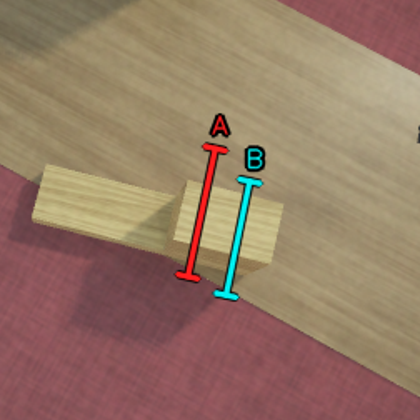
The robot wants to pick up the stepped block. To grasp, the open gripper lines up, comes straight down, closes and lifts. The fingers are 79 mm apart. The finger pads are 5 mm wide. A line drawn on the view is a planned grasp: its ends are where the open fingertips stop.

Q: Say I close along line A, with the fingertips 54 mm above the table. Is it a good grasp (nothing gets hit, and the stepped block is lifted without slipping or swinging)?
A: No.
